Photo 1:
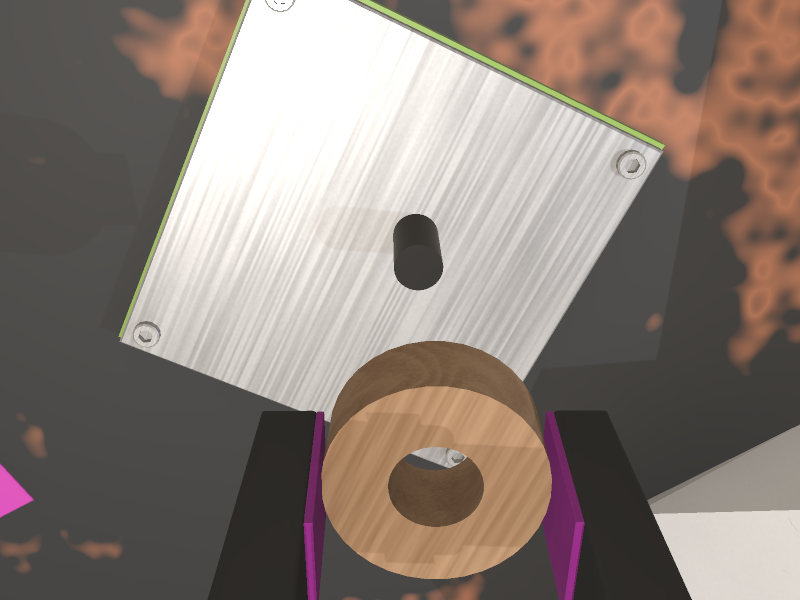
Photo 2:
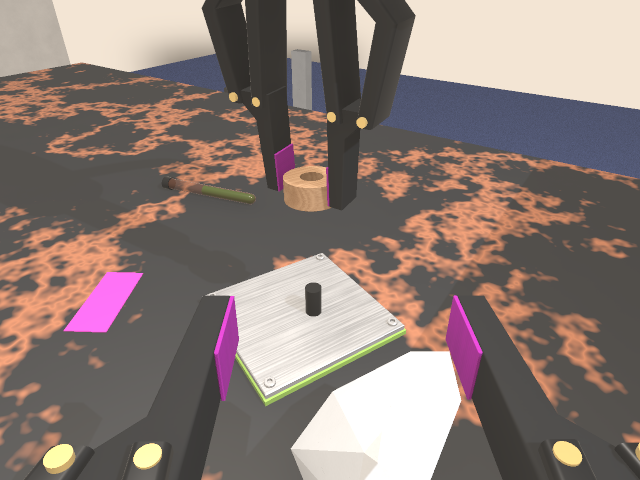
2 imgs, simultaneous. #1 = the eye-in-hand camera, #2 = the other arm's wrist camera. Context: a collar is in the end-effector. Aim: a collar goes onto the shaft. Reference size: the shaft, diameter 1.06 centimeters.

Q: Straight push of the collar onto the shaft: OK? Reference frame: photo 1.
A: Yes. It's lined up and straight, so guide it straight on.
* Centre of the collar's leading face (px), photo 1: (434, 433)
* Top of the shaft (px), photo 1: (418, 267)
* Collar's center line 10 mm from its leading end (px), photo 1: (435, 472)
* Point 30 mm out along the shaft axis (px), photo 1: (424, 331)
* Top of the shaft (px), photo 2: (313, 287)
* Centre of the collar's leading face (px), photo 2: (312, 199)
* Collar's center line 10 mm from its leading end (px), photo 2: (311, 182)
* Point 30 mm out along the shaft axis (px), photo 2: (312, 248)
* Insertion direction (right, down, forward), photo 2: [-0.01, 0.84, 0.54]
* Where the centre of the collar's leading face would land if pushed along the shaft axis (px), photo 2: (313, 287)
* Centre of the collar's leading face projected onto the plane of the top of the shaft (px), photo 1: (419, 268)
